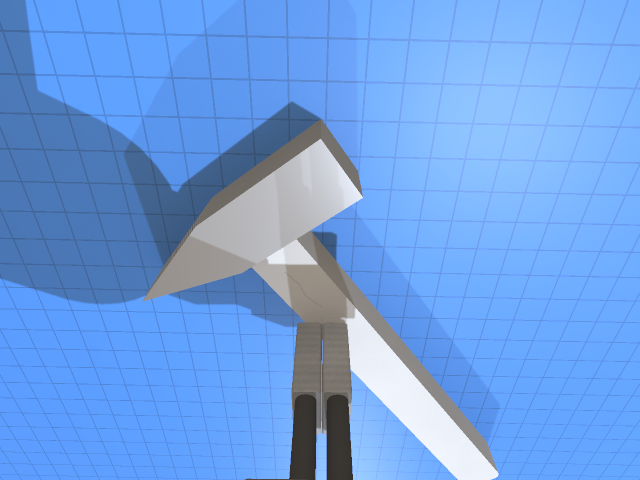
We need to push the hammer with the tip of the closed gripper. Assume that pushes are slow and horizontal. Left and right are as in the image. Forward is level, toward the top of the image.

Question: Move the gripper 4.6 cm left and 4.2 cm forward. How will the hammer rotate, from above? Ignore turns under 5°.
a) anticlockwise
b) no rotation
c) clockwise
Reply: c
